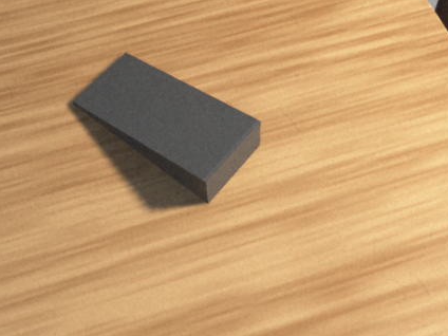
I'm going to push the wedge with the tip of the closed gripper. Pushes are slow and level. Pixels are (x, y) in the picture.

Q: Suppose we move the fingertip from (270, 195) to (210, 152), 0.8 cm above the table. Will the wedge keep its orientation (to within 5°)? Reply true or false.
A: true
